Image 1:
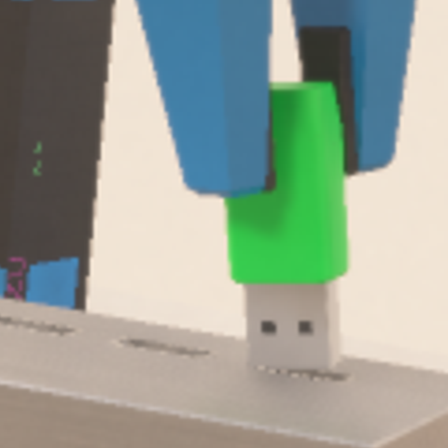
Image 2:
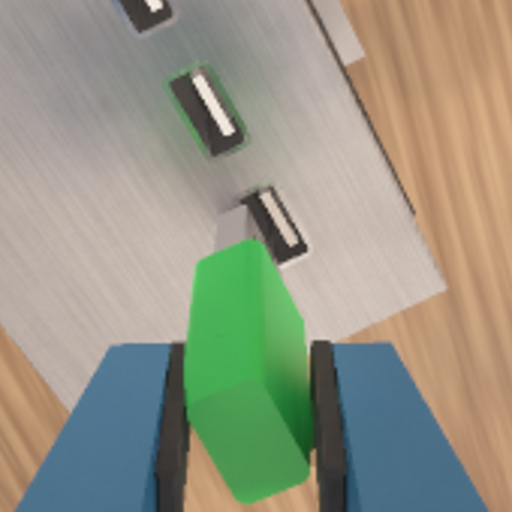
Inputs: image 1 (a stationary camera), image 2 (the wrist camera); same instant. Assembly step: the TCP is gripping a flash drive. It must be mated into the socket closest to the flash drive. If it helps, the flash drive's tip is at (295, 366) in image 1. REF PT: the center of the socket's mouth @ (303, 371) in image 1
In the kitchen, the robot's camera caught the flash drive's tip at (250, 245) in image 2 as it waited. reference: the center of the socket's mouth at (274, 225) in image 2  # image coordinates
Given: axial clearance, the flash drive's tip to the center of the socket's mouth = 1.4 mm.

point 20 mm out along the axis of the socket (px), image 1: (318, 226)
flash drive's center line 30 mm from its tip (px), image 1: (281, 144)
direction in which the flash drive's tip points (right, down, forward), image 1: [0.05, 0.98, 0.21]
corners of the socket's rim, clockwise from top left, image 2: (237, 200), (271, 183), (309, 250), (276, 266)
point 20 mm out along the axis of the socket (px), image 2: (298, 325)
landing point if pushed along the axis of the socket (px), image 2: (248, 239)
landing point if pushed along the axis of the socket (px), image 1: (294, 376)
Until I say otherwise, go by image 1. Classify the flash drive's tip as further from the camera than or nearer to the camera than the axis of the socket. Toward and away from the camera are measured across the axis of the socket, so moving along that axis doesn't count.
nearer
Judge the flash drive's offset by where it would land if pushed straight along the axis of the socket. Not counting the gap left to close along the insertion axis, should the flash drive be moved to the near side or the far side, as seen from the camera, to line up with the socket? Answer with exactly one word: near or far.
far
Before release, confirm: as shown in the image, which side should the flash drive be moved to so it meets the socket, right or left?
Right
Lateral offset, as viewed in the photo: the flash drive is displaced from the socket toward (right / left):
Left
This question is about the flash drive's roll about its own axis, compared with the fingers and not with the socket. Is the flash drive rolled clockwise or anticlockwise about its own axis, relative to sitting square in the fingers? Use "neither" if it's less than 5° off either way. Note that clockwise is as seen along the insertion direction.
anticlockwise
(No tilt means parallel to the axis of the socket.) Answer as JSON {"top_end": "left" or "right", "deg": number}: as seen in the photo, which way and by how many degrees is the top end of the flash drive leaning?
{"top_end": "left", "deg": 10}
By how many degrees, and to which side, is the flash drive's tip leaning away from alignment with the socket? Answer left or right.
10 degrees, right
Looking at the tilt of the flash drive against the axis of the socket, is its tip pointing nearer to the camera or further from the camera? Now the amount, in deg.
0°
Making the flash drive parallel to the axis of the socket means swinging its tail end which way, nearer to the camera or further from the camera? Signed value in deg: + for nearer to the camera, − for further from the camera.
0
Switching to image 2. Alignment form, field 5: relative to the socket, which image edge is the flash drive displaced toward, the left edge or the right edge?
Left edge
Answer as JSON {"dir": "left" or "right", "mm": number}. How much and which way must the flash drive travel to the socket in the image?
{"dir": "right", "mm": 4}
